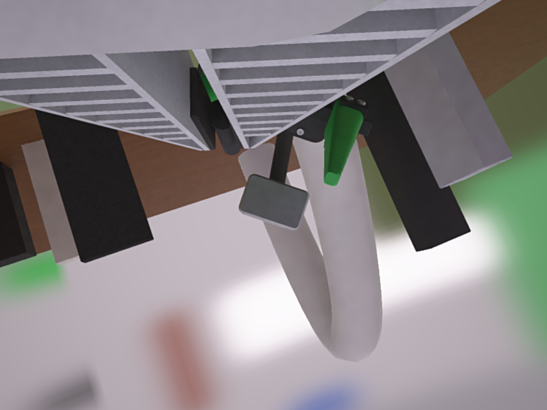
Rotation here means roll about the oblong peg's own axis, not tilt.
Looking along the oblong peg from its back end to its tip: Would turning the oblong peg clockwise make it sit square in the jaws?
yes

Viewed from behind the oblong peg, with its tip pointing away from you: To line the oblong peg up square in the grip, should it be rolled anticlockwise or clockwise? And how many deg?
19° clockwise

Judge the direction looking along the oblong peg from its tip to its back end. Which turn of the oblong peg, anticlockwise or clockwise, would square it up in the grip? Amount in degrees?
19° anticlockwise
